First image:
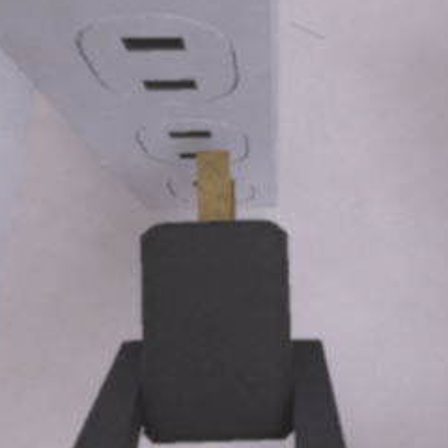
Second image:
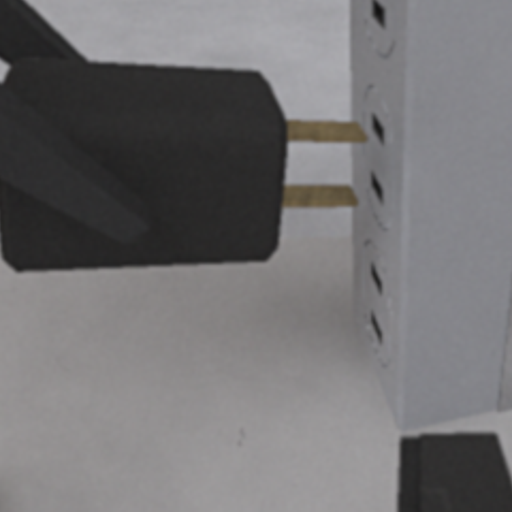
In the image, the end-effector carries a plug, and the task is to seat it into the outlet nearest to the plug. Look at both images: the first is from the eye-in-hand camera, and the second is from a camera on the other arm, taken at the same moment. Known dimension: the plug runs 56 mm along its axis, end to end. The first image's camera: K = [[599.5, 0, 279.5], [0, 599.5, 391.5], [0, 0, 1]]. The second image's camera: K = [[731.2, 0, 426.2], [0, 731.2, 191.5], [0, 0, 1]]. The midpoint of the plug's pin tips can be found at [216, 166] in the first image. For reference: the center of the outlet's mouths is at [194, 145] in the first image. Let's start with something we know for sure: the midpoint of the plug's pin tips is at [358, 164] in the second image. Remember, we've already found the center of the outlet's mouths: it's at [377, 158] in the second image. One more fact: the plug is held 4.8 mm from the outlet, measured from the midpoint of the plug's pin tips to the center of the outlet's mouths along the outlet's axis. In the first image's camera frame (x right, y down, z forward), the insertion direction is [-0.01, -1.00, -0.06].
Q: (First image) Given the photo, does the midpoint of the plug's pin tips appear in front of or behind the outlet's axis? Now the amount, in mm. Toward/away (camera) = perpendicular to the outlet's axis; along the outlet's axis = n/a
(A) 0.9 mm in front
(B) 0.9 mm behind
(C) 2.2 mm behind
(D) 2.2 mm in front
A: D
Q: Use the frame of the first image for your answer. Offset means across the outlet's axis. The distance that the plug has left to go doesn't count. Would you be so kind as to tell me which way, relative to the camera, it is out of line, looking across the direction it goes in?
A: Toward the camera
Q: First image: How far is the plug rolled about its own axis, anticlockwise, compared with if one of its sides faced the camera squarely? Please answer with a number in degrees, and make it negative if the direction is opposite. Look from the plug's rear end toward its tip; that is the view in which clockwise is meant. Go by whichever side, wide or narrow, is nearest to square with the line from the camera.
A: 6
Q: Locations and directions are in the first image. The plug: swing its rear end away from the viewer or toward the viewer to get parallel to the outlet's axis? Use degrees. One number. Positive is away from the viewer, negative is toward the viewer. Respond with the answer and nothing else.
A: 8
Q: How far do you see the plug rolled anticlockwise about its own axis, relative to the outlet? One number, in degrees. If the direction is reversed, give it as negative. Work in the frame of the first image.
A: 0
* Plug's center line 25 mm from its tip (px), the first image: [219, 286]
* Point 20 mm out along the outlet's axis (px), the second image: [271, 170]
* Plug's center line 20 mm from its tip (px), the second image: [247, 163]
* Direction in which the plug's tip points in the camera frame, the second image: [0.93, -0.01, 0.38]
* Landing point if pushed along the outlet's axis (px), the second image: [384, 161]
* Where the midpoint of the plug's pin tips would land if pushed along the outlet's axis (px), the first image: [216, 142]
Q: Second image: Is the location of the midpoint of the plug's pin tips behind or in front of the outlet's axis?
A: In front
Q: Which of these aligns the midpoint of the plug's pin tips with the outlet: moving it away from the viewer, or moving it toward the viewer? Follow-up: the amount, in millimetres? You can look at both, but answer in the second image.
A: 4.9 mm away
